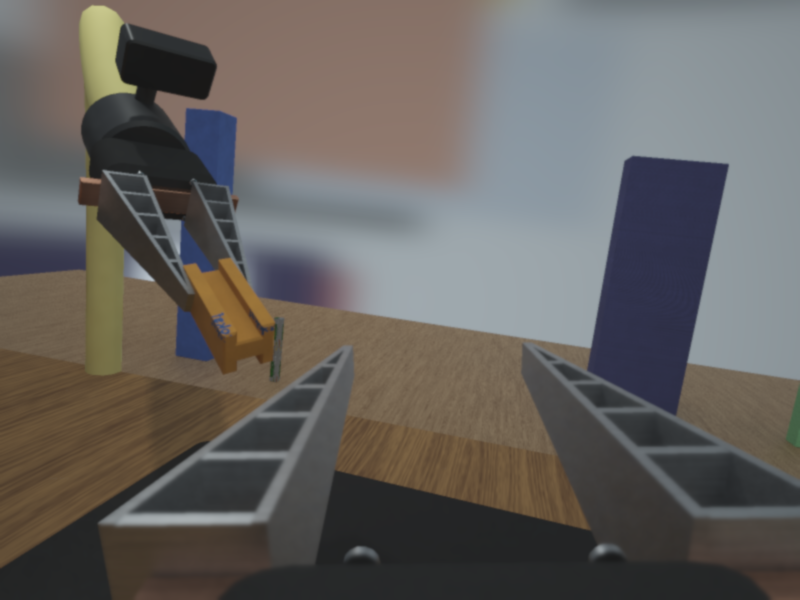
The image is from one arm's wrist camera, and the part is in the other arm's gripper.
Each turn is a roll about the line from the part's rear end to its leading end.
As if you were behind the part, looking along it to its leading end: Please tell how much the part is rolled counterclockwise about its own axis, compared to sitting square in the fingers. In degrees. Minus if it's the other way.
-13
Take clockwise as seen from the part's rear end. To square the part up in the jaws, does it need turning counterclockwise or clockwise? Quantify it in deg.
counterclockwise, 13°
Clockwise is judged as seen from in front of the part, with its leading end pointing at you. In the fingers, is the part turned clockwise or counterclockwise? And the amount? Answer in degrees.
counterclockwise, 13°
